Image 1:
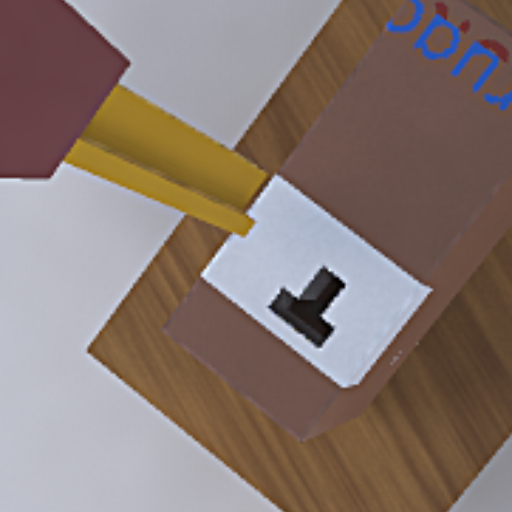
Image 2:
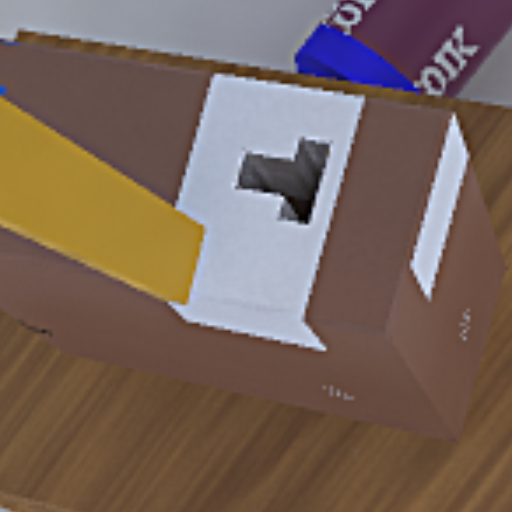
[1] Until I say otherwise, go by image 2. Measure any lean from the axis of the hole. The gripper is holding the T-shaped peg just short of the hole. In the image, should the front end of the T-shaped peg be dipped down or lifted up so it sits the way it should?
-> down

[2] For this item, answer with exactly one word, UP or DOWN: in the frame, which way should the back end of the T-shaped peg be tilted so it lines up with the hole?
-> UP

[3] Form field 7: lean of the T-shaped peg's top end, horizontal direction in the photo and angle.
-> Left, 2°

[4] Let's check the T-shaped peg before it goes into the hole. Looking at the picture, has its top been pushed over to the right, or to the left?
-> Left

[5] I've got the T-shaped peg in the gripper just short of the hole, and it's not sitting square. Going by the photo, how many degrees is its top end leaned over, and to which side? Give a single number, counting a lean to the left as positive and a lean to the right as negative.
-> 2°

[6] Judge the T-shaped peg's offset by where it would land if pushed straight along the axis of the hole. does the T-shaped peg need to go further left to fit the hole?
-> no

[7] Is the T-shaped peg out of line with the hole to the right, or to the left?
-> left

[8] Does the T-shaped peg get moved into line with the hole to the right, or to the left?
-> right

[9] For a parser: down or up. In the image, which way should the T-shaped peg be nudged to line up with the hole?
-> up

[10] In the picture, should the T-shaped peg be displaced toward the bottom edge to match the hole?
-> No

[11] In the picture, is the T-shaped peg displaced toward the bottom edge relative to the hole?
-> Yes
